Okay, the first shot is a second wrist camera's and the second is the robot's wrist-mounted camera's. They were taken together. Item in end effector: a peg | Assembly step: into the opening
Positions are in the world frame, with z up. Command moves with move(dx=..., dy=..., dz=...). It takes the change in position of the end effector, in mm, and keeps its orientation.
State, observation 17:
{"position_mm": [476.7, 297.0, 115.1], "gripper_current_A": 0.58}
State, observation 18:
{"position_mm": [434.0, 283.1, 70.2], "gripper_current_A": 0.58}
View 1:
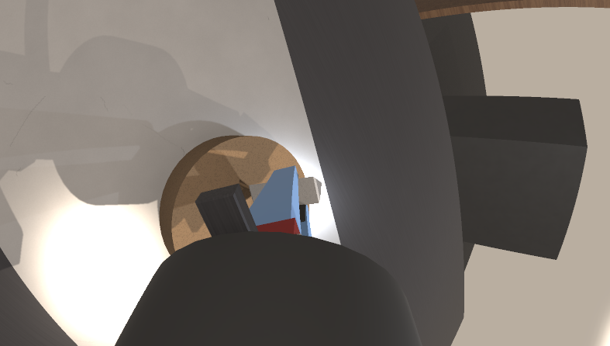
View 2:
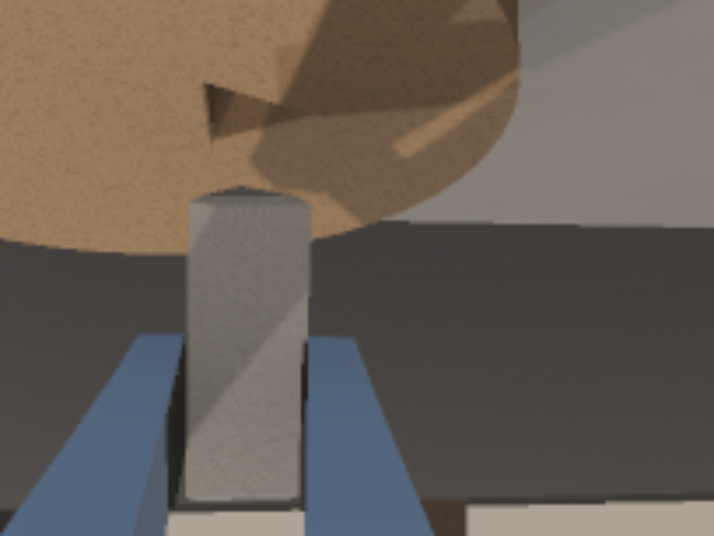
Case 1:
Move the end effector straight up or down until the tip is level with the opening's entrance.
move(dx=0.0, dy=0.0, dz=-12.5)
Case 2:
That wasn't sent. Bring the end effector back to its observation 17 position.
move(dx=42.7, dy=13.9, dz=44.9)
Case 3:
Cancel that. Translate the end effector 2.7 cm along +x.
move(dx=27.0, dy=0.0, dz=0.0)
